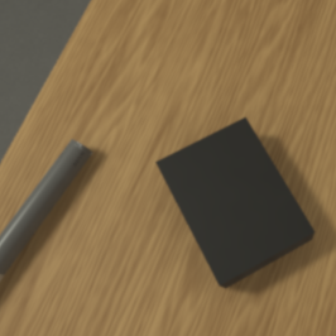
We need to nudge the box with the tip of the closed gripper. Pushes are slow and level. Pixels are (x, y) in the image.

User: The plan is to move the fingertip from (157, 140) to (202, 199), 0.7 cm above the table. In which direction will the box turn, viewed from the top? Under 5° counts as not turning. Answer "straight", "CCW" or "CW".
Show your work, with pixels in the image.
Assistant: In the image, it goes mostly down.
The center of mass is at (235, 201).
The push's line passes left of the center of mass.
Pushing down, left of the center of mass, turns it counterclockwise.
Answer: CCW
